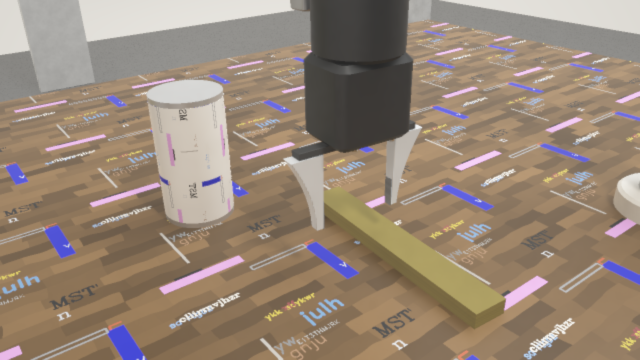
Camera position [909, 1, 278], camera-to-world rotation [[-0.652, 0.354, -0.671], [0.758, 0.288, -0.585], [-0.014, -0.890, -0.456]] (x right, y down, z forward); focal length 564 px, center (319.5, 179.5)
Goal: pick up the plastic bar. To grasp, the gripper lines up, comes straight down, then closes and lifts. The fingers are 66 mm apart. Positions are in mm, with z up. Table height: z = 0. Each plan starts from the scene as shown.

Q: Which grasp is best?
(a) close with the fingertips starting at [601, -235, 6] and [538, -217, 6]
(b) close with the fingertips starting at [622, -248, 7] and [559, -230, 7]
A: (a)

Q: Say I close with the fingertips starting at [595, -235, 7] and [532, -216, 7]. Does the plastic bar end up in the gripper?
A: Yes.

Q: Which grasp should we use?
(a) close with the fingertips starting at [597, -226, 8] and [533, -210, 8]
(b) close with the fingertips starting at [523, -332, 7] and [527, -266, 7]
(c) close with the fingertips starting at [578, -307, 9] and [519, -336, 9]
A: (a)

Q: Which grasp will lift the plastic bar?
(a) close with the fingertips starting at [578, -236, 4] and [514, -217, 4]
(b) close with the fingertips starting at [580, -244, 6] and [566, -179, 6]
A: (a)

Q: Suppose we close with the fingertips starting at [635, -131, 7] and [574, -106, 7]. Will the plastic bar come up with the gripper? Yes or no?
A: Yes

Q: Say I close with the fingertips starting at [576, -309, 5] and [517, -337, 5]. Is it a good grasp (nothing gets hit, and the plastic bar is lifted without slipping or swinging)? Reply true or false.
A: false

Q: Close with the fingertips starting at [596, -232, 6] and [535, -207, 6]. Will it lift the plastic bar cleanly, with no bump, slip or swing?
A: Yes.
